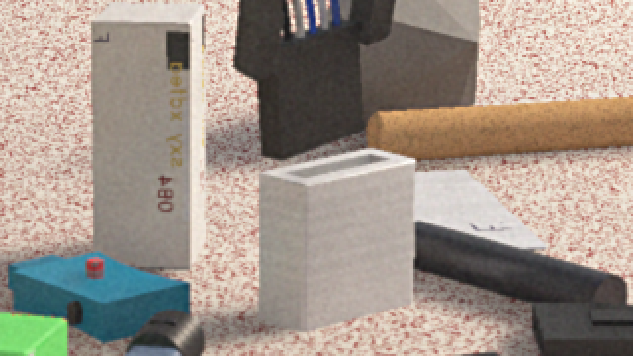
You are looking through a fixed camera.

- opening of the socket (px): (338, 166)
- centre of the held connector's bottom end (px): (313, 144)
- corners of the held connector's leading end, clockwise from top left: (261, 157), (342, 127), (364, 131), (282, 161)
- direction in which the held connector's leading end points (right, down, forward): [0.08, 0.95, 0.31]
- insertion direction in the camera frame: [0.01, 0.97, 0.26]
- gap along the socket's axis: 9 mm
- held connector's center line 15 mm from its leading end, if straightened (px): (313, 81)
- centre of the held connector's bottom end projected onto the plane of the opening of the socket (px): (312, 180)
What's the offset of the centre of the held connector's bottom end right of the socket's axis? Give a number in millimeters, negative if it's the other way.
-6
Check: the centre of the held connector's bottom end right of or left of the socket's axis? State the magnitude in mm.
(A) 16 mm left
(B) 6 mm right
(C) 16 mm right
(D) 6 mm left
D
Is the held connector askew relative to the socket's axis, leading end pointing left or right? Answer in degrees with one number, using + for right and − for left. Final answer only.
4
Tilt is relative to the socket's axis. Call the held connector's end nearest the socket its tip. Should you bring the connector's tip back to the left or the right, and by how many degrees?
The left, 4°
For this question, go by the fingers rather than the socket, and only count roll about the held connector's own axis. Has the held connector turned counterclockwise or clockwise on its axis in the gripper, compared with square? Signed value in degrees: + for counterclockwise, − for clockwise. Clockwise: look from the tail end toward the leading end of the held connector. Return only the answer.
2
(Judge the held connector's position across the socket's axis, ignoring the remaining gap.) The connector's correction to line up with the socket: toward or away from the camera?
Away
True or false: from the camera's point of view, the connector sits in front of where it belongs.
True
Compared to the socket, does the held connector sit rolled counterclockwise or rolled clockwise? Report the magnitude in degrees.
4° counterclockwise
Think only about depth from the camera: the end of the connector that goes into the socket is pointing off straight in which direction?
Away from the camera
